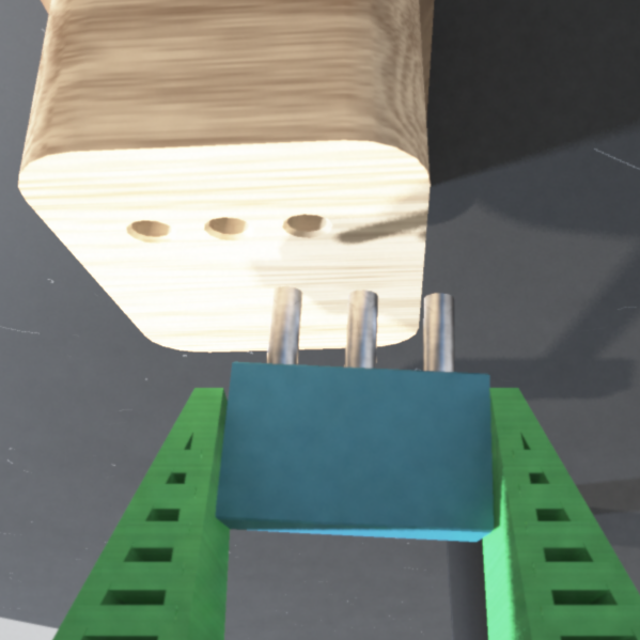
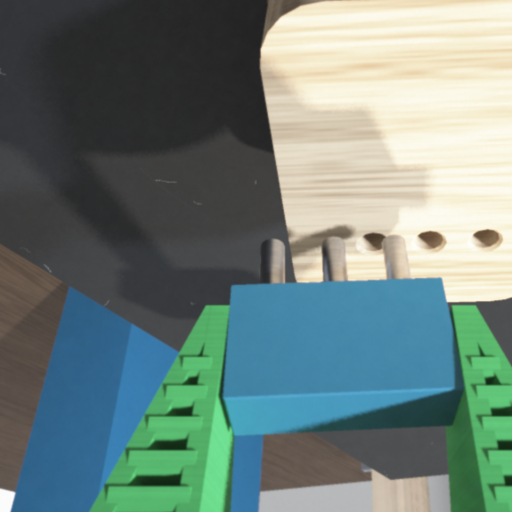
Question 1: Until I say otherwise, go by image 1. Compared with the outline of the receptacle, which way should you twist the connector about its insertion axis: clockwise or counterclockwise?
Twist it counterclockwise.
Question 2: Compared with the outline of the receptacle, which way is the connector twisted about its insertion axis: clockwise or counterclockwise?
It's twisted clockwise.
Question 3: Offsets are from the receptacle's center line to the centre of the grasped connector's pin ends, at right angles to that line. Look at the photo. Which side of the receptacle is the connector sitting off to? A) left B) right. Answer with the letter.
B
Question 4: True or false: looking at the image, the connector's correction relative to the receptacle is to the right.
False
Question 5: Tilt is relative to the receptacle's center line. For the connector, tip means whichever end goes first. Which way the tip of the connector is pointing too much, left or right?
It points too much to the right.
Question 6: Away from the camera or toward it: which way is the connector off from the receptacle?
away
